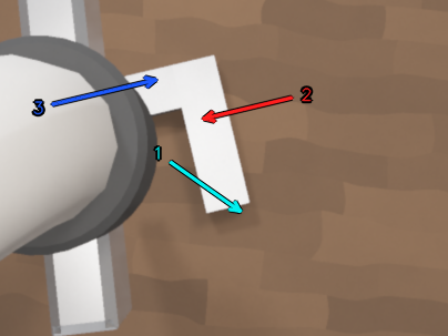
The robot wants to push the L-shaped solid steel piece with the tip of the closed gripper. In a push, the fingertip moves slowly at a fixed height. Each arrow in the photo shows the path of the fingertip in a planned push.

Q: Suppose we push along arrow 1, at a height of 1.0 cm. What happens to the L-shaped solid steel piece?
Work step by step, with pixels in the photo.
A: The push goes from (170, 162) to (239, 210).
In the photo, it goes mostly right.
The center of mass is at (194, 123).
The push's line passes below the center of mass.
Pushing right, below the center of mass, turns it counterclockwise.
Answer: It slides, and turns counterclockwise by about 20° (seen from above).
